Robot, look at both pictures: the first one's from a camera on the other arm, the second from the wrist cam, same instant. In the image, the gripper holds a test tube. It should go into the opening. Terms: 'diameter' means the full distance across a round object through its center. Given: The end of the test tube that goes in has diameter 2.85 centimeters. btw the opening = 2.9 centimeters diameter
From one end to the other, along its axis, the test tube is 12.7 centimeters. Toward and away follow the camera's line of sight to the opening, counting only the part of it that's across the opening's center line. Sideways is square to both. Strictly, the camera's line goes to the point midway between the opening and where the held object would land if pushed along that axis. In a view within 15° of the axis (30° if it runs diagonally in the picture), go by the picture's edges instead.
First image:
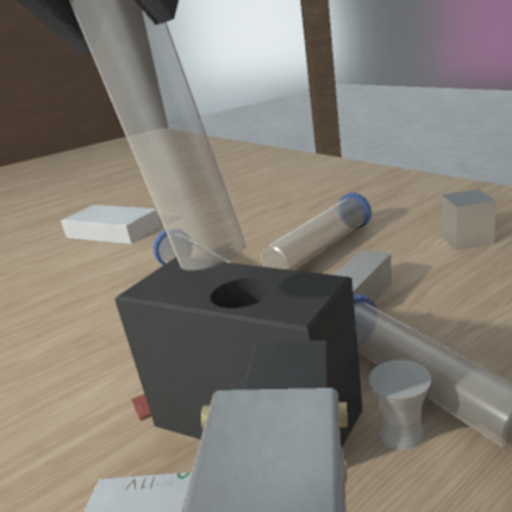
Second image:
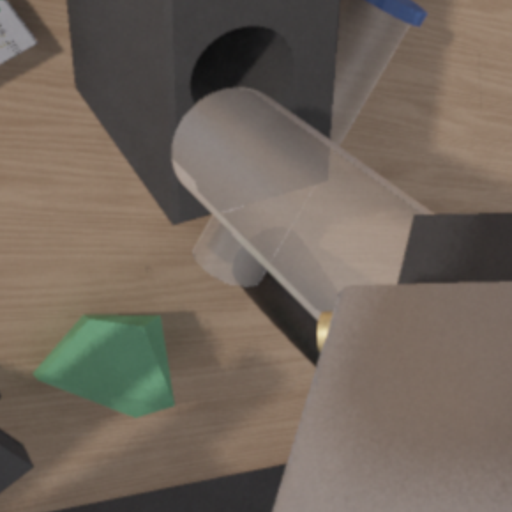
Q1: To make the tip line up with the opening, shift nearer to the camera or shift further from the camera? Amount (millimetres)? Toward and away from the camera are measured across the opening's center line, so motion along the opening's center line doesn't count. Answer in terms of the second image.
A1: 7.4 mm further
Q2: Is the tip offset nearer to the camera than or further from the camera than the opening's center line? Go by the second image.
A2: nearer
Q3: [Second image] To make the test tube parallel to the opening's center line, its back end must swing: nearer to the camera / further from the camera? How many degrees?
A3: 9° further
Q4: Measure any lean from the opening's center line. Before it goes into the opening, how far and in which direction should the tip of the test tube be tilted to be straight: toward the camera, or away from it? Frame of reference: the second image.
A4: 9° toward the camera
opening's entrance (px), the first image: [241, 292]
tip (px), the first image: [214, 256]
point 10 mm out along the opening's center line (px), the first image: [237, 273]
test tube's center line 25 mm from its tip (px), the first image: [192, 200]
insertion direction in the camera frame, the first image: [0.10, 0.88, 0.46]
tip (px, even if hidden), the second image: [230, 143]
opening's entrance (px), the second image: [243, 75]
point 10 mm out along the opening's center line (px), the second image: [261, 93]
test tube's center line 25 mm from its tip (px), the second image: [277, 182]
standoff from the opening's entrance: 25.8 mm
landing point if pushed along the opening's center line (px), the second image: [186, 92]
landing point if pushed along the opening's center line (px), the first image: [225, 309]
